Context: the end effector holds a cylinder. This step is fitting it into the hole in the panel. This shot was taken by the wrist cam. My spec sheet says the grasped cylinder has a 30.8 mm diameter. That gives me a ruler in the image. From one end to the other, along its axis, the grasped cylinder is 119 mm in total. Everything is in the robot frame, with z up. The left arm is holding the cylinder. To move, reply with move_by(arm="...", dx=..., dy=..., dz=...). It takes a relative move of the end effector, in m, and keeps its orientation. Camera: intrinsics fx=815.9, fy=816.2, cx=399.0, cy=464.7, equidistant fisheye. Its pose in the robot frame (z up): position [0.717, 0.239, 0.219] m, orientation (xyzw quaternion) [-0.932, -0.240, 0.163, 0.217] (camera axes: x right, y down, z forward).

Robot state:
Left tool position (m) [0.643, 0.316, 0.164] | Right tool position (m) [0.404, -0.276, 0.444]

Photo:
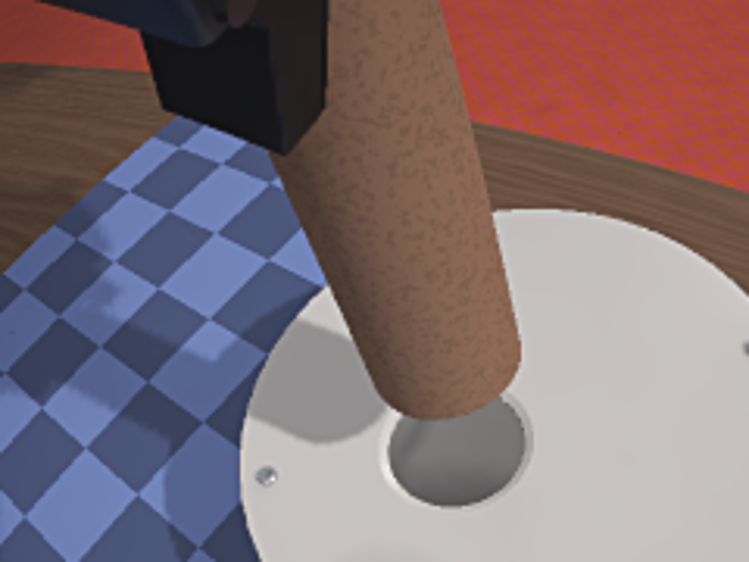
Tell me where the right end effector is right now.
[0.404, -0.276, 0.444]
